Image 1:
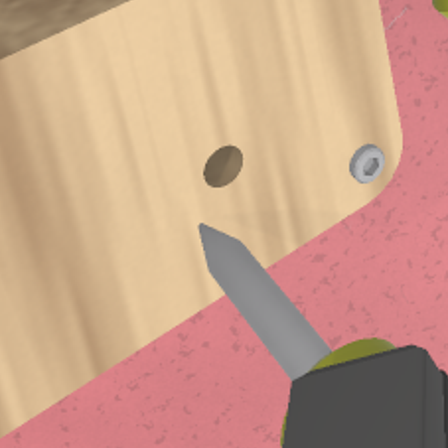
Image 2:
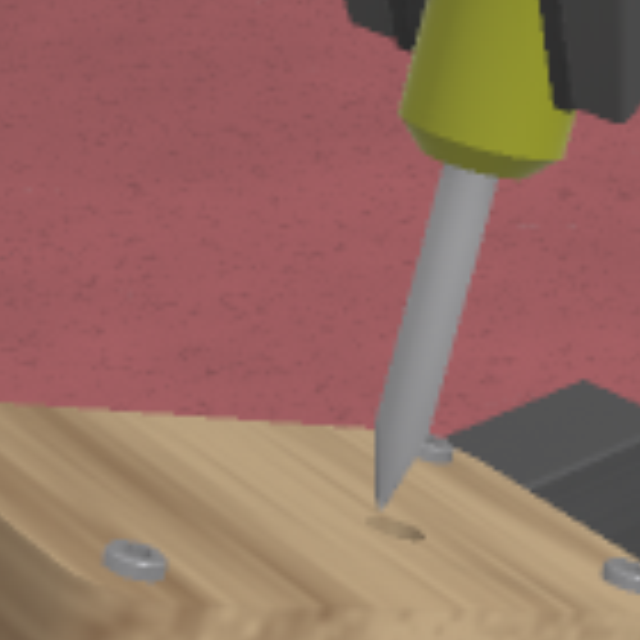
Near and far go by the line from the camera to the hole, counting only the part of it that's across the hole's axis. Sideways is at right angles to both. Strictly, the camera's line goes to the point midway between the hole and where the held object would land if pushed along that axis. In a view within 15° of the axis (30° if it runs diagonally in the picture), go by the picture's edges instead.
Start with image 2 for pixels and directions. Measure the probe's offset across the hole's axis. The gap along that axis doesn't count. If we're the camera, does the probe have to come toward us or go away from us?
away from us
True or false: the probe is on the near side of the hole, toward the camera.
True
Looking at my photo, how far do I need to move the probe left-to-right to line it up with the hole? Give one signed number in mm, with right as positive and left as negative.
+1.5 mm
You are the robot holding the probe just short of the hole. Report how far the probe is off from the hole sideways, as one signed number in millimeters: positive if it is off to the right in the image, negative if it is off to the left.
-1.5 mm
